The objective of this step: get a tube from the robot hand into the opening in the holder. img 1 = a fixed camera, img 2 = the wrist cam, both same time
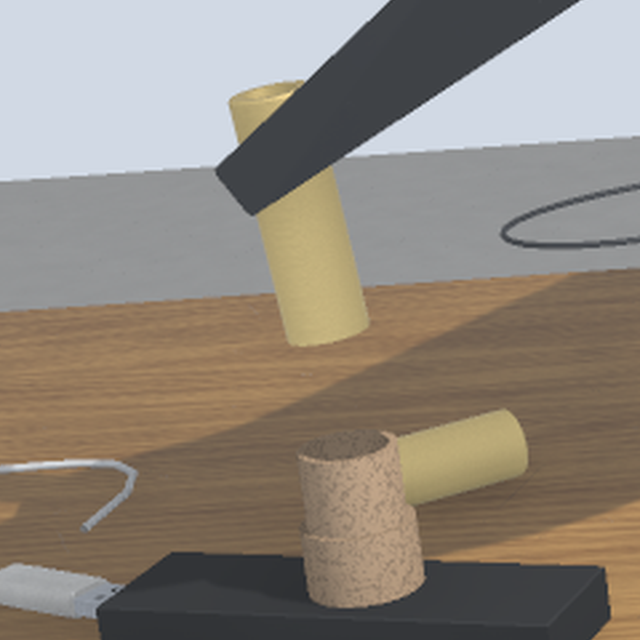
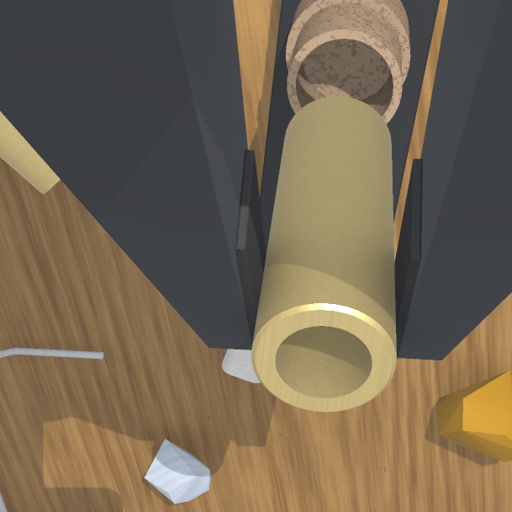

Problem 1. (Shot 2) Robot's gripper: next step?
Swing the tube's back end 5° toward the camera, pivoting on its tip. Then guide it straight in.
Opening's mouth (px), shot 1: (346, 446)
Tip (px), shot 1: (328, 332)
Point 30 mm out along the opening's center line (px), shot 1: (329, 327)
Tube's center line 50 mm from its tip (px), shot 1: (279, 129)
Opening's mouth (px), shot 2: (344, 87)
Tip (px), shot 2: (337, 145)
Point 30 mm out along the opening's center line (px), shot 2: (337, 146)
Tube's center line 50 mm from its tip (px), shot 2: (326, 319)
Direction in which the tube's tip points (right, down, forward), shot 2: [0.04, -0.64, 0.77]
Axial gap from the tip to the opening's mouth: 28.9 mm
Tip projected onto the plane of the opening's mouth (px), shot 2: (344, 88)
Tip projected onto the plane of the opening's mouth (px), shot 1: (345, 446)
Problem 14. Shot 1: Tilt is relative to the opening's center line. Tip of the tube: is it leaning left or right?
Right.
